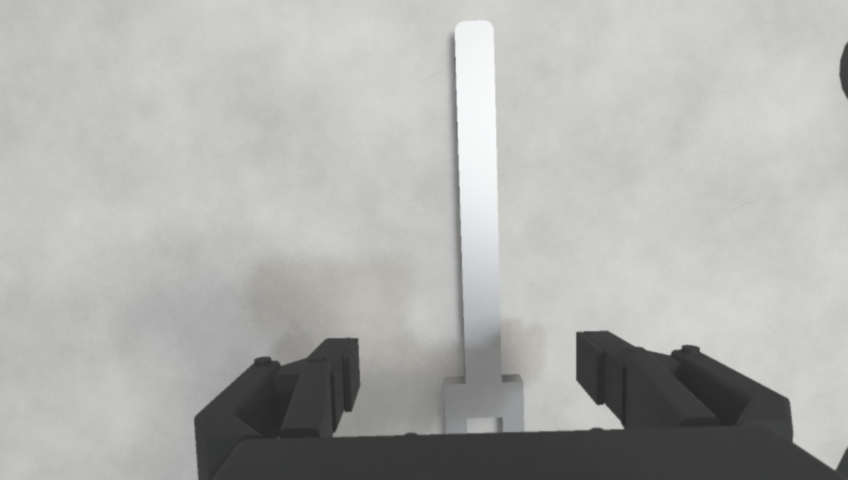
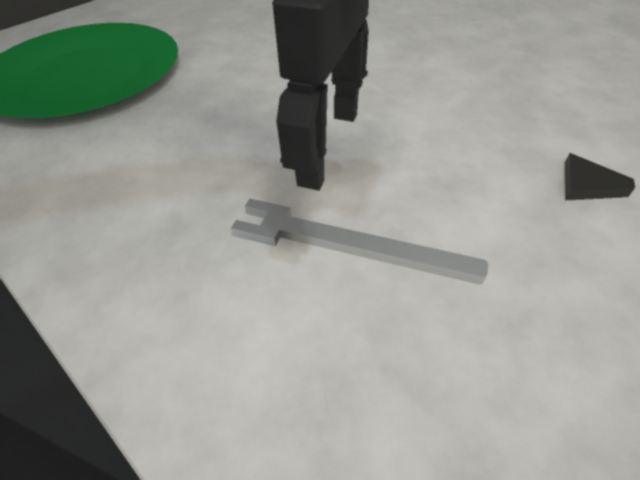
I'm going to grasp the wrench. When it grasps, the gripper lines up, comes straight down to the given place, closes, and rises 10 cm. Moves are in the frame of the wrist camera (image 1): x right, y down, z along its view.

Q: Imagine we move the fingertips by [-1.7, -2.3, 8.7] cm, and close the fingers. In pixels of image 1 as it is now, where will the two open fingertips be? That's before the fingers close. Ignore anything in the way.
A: [347, 274] and [489, 270]

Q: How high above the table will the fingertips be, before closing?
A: 0.2 cm

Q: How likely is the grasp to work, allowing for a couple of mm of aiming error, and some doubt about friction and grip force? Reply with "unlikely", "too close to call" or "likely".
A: unlikely
